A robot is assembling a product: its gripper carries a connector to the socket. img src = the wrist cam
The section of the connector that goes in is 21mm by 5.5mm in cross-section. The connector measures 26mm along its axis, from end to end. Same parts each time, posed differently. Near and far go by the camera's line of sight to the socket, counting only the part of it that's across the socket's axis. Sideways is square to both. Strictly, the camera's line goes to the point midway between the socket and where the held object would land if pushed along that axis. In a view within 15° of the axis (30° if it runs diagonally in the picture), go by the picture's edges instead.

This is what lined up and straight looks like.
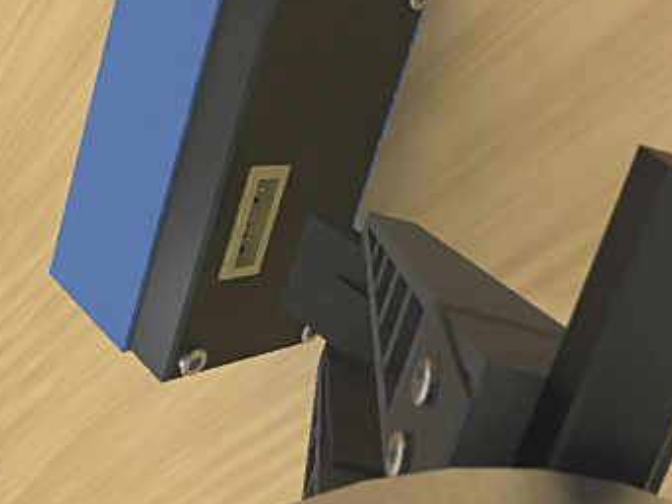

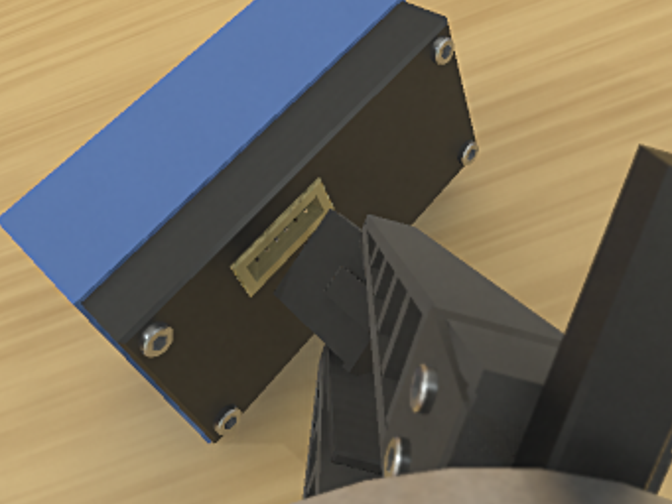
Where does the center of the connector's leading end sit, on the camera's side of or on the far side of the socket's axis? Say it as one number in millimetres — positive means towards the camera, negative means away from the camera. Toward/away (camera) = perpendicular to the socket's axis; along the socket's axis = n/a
0.2

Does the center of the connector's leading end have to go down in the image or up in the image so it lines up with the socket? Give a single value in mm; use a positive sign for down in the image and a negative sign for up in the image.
0.0

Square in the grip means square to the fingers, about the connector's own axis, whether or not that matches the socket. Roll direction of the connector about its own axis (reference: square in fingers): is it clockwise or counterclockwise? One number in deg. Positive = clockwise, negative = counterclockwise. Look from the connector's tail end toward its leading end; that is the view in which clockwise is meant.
23

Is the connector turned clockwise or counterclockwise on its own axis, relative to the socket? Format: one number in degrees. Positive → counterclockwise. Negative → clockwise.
22

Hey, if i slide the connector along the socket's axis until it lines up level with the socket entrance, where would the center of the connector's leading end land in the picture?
(286, 237)

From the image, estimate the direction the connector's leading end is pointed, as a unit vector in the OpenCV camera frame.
[-0.61, -0.36, 0.71]

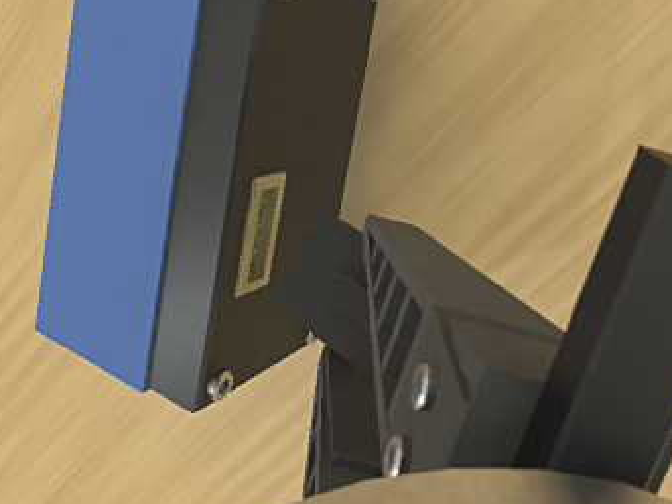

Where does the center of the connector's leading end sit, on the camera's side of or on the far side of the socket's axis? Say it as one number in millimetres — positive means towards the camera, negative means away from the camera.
3.2

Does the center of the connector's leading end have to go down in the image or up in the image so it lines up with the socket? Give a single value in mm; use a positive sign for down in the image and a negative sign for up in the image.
-1.1

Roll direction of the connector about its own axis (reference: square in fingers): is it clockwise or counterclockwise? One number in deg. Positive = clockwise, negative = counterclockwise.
15

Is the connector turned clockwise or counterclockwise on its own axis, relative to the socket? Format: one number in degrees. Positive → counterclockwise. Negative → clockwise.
-18

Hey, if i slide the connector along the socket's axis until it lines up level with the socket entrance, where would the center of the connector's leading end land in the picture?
(254, 236)

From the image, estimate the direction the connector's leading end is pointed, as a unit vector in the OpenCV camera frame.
[-0.68, -0.34, 0.65]
